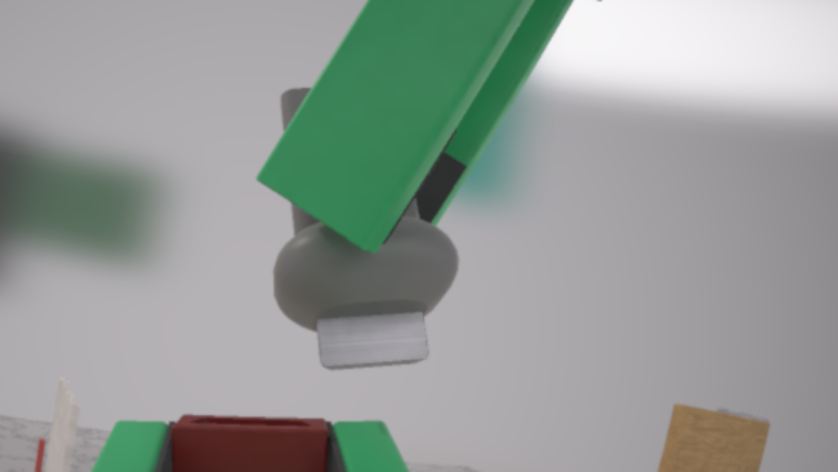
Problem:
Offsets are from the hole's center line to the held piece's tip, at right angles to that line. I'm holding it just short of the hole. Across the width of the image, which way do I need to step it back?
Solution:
To the left.
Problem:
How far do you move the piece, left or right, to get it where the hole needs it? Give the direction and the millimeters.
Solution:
20.9 mm left
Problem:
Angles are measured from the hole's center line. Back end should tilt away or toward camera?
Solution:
toward
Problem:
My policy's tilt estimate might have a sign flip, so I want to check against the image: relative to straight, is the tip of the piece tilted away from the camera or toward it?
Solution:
The tip is tilted toward the camera.
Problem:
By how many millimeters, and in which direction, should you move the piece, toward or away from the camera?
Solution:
5.9 mm toward the camera
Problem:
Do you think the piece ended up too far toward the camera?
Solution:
No
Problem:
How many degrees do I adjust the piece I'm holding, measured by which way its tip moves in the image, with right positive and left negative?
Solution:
-6°
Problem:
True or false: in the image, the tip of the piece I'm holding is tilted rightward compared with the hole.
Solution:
True
